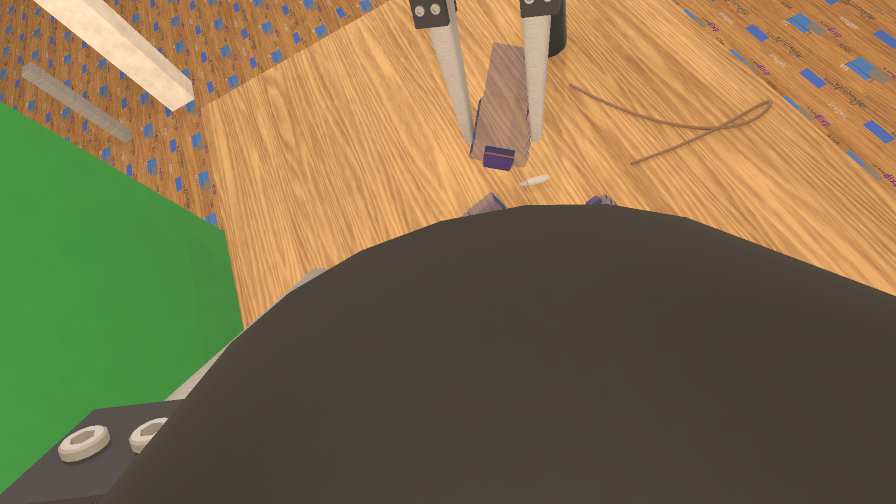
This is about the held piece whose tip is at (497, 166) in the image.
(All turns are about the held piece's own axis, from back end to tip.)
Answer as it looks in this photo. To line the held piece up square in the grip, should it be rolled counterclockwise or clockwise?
Counterclockwise
